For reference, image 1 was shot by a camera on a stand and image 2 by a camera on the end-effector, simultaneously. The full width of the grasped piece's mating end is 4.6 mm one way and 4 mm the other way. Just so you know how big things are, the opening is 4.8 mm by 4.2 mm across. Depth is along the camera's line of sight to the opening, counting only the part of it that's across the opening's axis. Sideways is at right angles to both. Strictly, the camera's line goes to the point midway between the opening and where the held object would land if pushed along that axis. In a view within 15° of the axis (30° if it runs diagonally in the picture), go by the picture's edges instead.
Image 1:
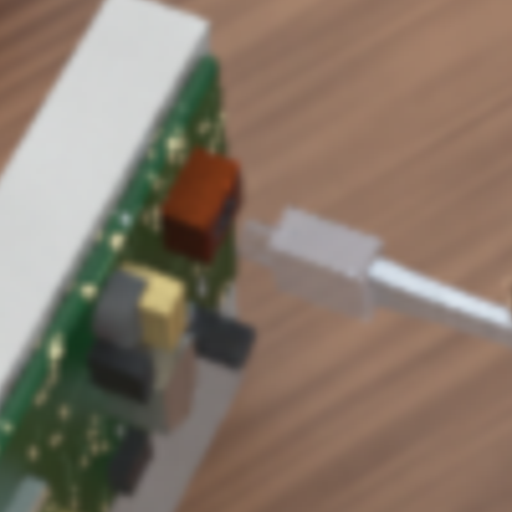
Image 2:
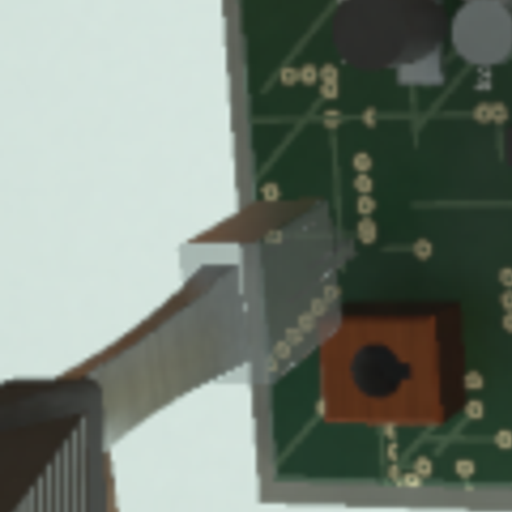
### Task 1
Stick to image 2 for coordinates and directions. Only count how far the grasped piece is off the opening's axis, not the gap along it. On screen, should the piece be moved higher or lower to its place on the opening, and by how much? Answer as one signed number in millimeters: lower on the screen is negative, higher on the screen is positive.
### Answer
-10.0 mm
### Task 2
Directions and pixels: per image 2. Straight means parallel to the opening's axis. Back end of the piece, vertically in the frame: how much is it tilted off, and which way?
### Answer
6°, down
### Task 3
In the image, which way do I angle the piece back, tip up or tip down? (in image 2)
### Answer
Tip down
